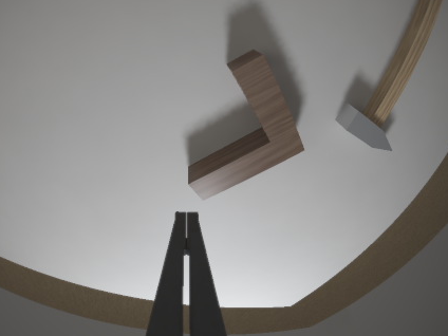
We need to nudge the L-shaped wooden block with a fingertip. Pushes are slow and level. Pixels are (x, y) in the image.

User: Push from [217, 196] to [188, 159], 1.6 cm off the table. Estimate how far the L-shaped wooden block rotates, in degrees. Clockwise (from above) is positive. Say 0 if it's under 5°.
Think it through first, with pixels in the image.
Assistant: In the image, it goes mostly up.
The center of mass is at [251, 136].
The push's line passes left of the center of mass.
Pushing up, left of the center of mass, turns it clockwise.
Answer: 29
